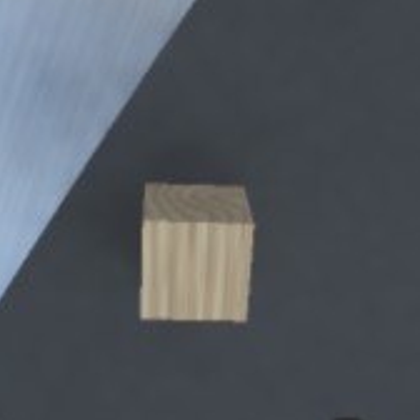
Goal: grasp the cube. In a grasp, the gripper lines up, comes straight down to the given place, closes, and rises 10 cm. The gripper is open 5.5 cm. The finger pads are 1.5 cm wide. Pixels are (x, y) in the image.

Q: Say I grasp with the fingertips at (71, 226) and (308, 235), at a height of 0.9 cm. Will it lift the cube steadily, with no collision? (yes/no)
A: yes
